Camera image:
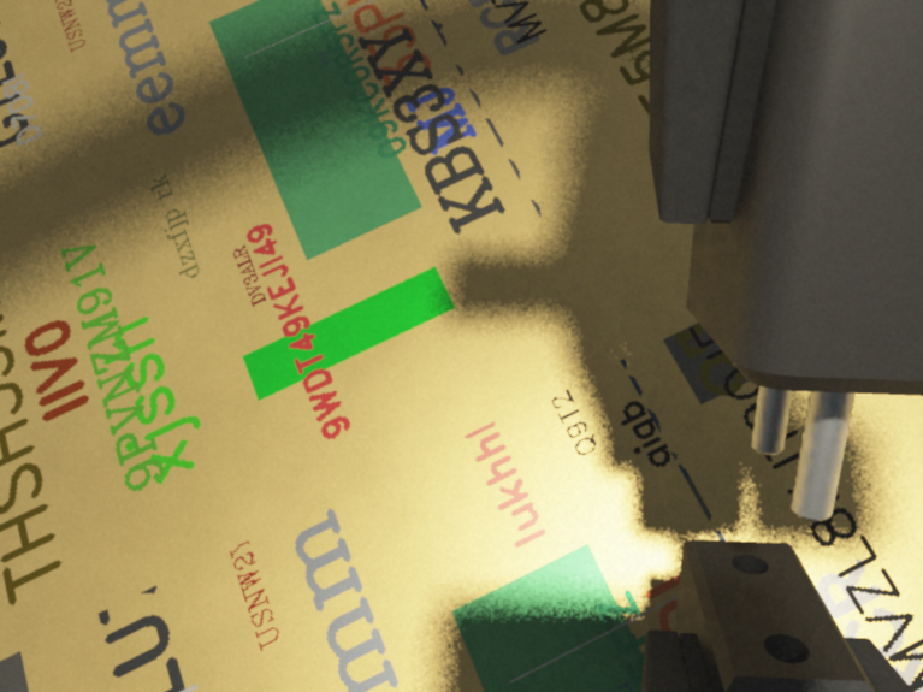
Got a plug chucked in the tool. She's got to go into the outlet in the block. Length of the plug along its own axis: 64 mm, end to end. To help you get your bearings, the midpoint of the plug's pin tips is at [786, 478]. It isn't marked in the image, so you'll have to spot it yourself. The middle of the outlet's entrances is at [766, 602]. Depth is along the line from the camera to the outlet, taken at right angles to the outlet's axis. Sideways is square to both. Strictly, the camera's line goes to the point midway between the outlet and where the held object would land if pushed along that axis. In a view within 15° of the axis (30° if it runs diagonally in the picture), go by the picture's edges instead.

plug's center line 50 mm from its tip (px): [861, 17]
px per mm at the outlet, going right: 7.8
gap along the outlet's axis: 18.3 mm
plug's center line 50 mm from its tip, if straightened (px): [861, 17]
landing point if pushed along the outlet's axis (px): [766, 602]
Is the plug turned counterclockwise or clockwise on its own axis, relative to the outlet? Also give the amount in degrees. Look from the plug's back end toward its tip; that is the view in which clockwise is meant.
0.0 degrees
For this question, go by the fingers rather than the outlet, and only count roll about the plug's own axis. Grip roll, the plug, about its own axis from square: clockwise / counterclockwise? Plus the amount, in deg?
0.0 degrees
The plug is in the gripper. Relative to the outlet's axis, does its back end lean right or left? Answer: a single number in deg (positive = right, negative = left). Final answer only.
0.0
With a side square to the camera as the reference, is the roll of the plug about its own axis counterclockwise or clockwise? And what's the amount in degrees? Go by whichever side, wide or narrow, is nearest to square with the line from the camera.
counterclockwise, 19.4 degrees
